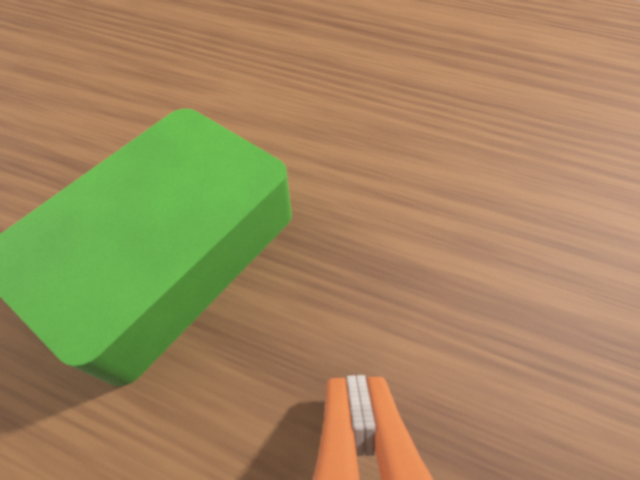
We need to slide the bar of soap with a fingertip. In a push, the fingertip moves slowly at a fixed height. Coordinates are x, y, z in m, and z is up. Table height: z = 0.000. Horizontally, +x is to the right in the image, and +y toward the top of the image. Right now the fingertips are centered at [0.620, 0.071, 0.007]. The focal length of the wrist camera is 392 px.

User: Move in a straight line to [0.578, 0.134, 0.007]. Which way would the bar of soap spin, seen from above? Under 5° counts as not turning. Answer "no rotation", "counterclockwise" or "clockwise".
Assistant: counterclockwise
